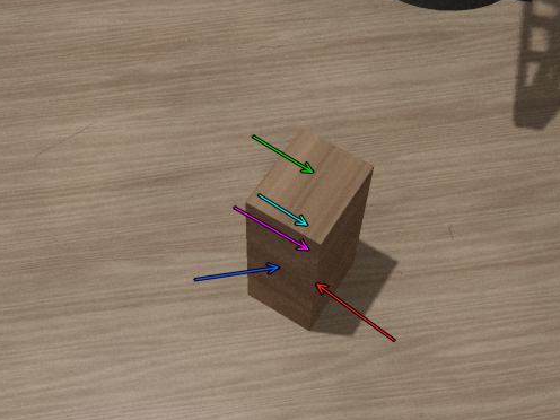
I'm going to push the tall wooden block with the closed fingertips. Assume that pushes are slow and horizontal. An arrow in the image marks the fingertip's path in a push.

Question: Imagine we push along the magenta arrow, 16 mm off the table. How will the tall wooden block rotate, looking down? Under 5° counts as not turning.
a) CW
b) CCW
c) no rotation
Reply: a
